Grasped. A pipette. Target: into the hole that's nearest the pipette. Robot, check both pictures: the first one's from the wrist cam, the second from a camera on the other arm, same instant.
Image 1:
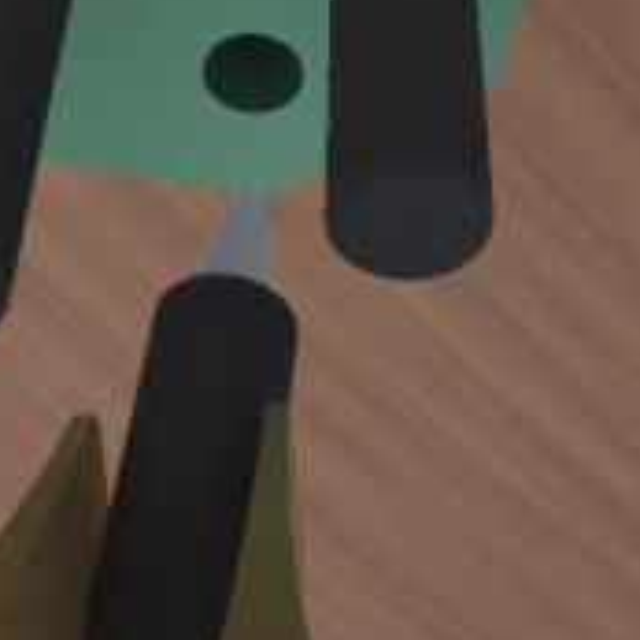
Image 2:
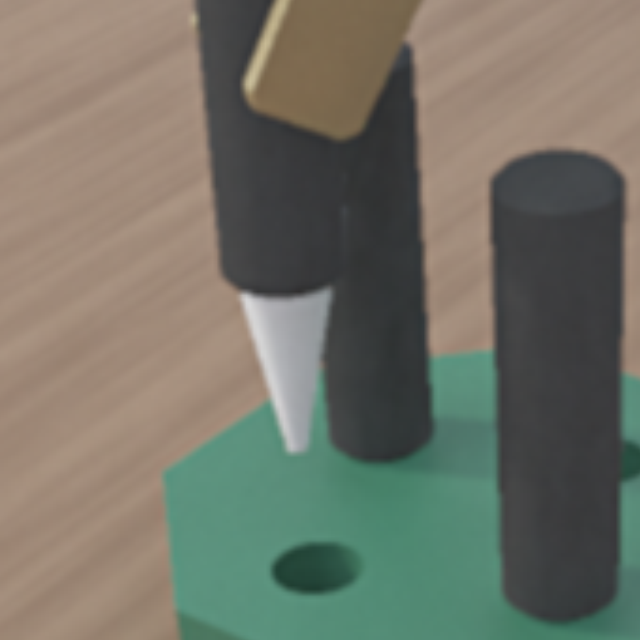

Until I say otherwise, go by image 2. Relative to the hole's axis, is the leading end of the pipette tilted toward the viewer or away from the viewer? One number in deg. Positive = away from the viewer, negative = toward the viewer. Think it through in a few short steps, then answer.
If it were straight, the pipette would be seen about 59° from end-on
It's seen about 64° from end-on
Its back end leans 64 - 59 = 5° away from the viewer, so its leading end points toward the viewer
Final answer: -5
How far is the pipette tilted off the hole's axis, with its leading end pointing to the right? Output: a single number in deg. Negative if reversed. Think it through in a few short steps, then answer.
Leading end at (297, 448)
30 mm back along its center line: (277, 173)
If it were straight, that would be at (270, 182)
The difference has a component of 7.7 px to the right
At about 10.16 px/mm, that's 7.7 / 10.16 = 0.8 mm
Its back end leans asin(0.8 / 30) = 2° that way, so its leading end points to the left
Final answer: -2
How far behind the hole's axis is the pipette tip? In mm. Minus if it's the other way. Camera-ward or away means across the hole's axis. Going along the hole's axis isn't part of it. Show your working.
Image 2: leading end at (297, 448), hole at (317, 567)
Image 1: leading end at (252, 185), hole at (253, 74)
Let g be the gap along the axis, d the offset away from image 2's camera, and s the offset to the right in image 2
s ≈ -0.8 mm
In image 2 it looks 12.9 mm out along the axis: 0.83 g + 0.56 d = 12.9
In image 1 it looks 0.8 mm across the axis (right is positive): -0.99 d + 0.13 s = 0.8
Solving: g = 16.2 mm, d = -0.9 mm
Final answer: -0.9
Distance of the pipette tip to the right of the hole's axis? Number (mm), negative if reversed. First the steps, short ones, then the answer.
Leading end at (297, 448), hole at (317, 567)
Gap along the axis ≈ 16.2 mm
Pushed straight in, it lands at (310, 573)
Its miss has a component of 7.2 px to the left
Scale that way ≈ 8.84 px/mm
Offset = 7.2 / 8.84 = 0.8 mm
Final answer: -0.8
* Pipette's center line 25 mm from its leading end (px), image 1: (219, 364)
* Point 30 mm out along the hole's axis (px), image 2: (293, 327)
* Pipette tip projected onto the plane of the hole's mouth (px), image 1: (260, 81)
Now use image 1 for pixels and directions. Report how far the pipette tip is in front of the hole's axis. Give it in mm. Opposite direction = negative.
-0.9
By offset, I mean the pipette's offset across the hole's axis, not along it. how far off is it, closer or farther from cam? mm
farther, 0.9 mm
